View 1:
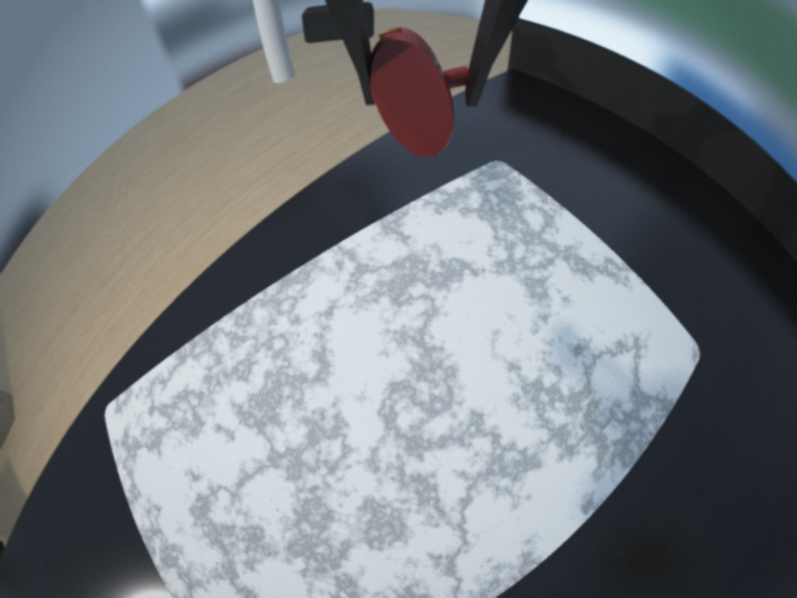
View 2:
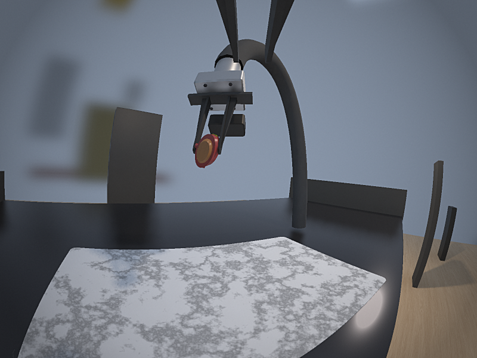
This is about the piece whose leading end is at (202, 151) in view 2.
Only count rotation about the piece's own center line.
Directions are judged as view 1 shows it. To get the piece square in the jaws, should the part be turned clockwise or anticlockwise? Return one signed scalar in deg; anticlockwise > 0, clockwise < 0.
-18.3

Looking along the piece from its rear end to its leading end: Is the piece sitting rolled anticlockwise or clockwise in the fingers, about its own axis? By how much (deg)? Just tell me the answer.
18.3 deg anticlockwise

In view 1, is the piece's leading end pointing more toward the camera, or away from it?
Away
